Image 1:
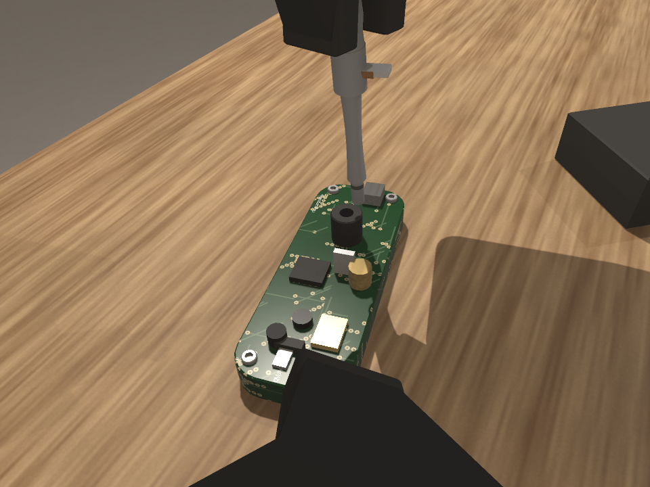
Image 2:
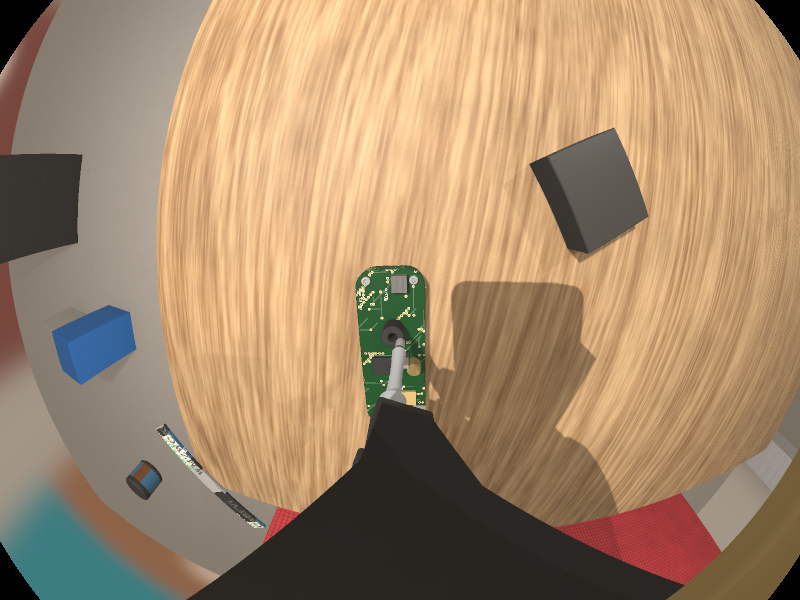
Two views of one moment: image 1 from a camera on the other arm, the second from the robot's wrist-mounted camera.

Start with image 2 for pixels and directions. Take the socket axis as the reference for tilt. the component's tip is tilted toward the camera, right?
yes

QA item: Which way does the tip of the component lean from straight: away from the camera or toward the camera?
The tip leans 5° toward the camera.

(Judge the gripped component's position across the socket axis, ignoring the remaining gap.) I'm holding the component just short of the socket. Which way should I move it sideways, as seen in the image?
Left.

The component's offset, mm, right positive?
3.9 mm

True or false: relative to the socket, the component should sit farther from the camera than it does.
True

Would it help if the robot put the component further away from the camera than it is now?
Yes
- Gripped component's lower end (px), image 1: [358, 201]
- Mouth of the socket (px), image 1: [346, 212]
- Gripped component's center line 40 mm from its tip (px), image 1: [350, 86]
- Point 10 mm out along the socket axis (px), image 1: [346, 187]
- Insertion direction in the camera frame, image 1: [0.04, 0.74, 0.67]
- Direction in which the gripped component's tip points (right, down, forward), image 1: [0.10, 0.69, 0.72]
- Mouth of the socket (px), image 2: [392, 337]
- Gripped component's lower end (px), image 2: [400, 341]
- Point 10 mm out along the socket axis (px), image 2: [390, 346]
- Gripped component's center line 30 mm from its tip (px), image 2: [395, 383]
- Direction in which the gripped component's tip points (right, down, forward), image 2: [0.05, -0.38, 0.92]
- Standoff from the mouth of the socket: 5.3 mm
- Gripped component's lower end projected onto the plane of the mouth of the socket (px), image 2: [401, 337]
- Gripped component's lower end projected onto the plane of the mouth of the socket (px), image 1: [358, 214]
